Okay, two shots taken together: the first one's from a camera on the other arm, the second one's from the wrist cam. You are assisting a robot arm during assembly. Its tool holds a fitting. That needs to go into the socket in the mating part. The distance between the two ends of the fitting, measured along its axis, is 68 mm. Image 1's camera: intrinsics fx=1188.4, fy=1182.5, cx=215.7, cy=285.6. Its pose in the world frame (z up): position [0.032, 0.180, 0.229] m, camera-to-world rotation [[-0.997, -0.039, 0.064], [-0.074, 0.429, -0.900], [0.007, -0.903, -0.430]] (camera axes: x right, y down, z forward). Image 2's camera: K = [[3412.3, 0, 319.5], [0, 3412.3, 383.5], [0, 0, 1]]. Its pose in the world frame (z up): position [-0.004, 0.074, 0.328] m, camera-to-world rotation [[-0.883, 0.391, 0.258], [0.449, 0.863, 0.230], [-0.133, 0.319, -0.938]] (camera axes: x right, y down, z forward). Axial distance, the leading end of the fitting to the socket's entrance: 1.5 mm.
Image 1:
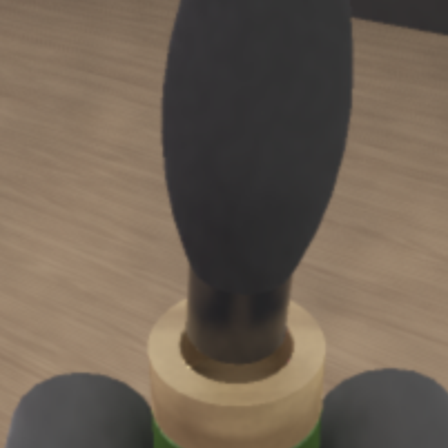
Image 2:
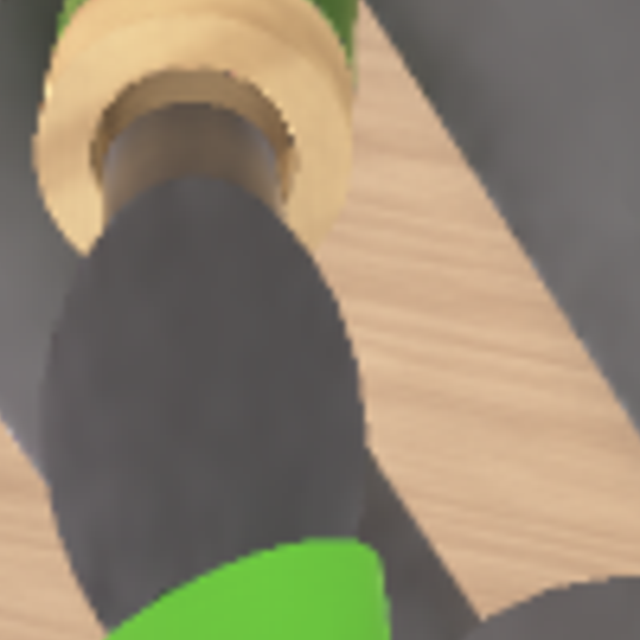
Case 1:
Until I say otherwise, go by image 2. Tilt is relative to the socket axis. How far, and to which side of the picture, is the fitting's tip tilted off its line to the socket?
5° to the left
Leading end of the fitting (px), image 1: [235, 330]
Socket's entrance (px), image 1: [236, 343]
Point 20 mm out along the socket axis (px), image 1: [236, 124]
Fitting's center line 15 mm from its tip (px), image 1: [249, 175]
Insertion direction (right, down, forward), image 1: [0.01, 0.78, 0.63]
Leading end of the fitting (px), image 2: [190, 177]
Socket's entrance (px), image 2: [193, 159]
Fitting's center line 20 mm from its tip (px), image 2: [203, 417]
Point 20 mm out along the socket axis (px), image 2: [163, 391]
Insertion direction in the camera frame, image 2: [0.03, -0.51, 0.86]
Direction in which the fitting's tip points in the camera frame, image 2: [-0.06, -0.52, 0.86]
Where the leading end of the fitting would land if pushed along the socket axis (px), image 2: [192, 162]
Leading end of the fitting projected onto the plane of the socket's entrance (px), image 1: [235, 344]
